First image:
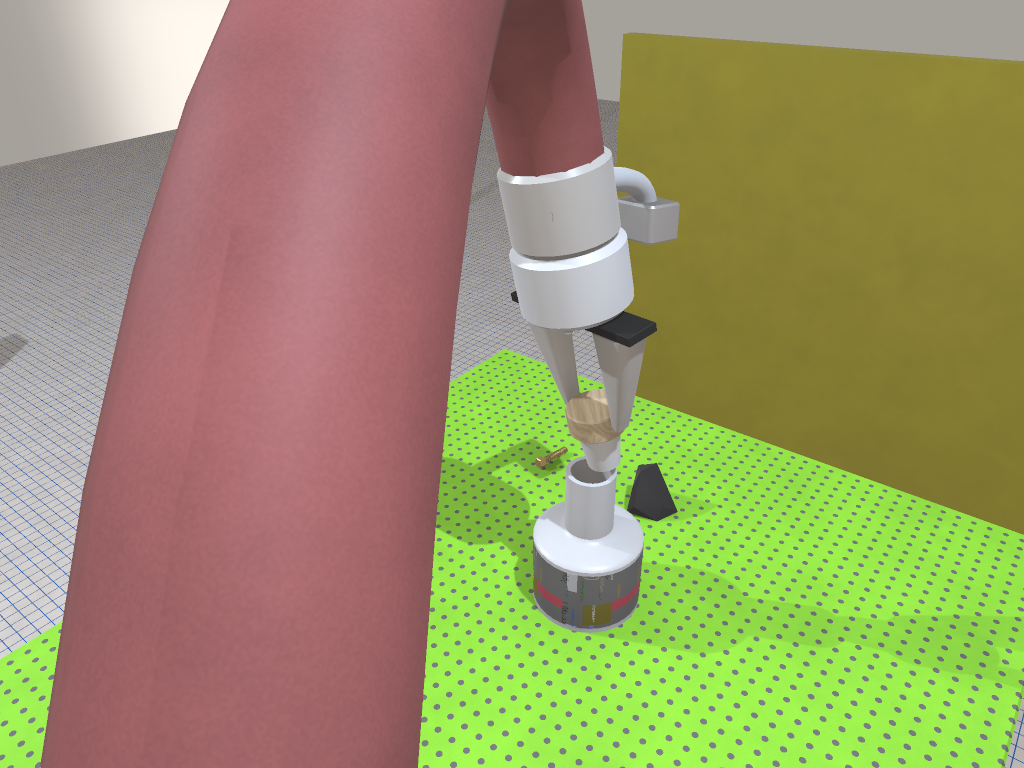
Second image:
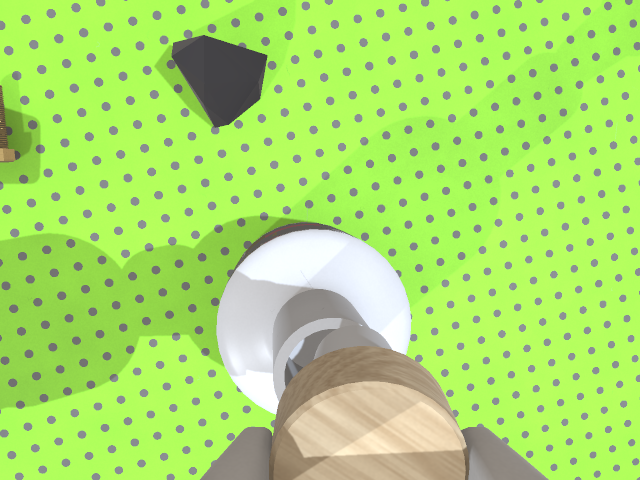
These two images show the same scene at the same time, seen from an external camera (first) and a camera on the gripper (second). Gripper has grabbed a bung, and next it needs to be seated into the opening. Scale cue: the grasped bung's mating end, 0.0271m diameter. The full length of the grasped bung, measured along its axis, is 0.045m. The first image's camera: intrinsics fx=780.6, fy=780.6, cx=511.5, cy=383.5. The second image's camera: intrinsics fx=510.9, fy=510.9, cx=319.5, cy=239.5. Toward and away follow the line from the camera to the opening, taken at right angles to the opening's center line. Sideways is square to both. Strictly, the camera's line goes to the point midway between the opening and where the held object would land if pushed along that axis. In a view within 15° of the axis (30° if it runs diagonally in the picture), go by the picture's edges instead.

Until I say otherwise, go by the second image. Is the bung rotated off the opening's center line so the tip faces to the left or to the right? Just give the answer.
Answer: right
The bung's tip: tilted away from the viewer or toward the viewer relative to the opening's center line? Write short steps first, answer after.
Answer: Tip at (353, 361)
30 mm back along its center line: (362, 427)
If it were straight, that would be at (376, 406)
The difference has a component of 14.3 px away from the viewer
At about 4.42 px/mm, that's 14.3 / 4.42 = 3.2 mm
Its tail end leans asin(3.2 / 30) = 6° that way, so its tip points toward the viewer
Final answer: toward
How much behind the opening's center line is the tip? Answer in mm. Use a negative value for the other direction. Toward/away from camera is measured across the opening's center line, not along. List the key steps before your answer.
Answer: The second image: tip at (353, 361), opening at (332, 375)
The first image: tip at (604, 461), opening at (591, 470)
Let g be the gap along the axis, d the offset away from the second image's camera, and s the offset to the right in the second image
s ≈ 7.1 mm
In the second image it looks -1.5 mm out along the axis: 0.36 g + 0.93 d - 0.06 s = -1.5
In the first image it looks 6.7 mm out along the axis: 0.8 g - 0.55 d - 0.25 s = 6.7
Solving: g = 7.7 mm, d = -4.2 mm
Final answer: -4.2
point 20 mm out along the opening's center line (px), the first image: (592, 446)
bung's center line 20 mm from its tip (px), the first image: (599, 437)
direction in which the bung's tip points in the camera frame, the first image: [0.19, 0.83, 0.52]
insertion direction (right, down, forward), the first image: [0.02, 0.86, 0.51]
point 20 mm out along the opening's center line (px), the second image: (341, 403)
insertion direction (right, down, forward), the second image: [-0.09, -0.09, 0.99]
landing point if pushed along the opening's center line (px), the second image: (349, 353)
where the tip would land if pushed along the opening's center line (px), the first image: (603, 470)
